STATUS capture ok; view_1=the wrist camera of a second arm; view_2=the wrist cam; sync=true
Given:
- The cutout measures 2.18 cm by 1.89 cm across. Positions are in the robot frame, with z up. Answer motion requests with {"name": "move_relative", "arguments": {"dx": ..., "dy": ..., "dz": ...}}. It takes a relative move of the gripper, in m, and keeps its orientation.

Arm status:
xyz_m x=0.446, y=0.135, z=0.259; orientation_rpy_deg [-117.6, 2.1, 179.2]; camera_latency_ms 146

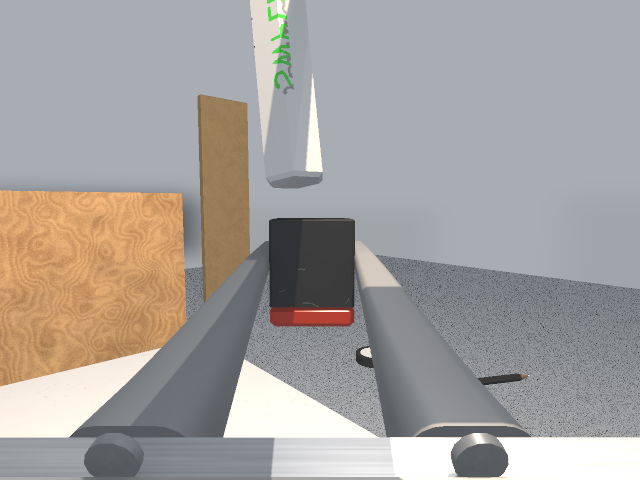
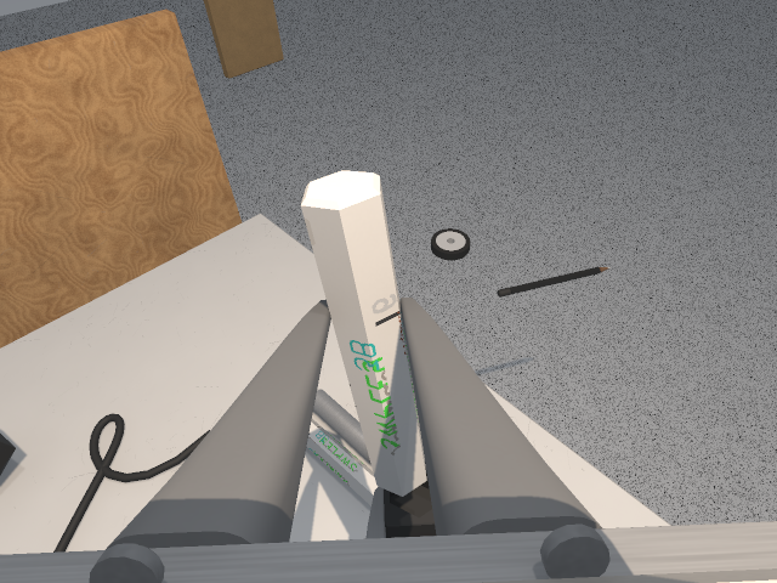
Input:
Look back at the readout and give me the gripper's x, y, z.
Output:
x=0.446, y=0.135, z=0.259
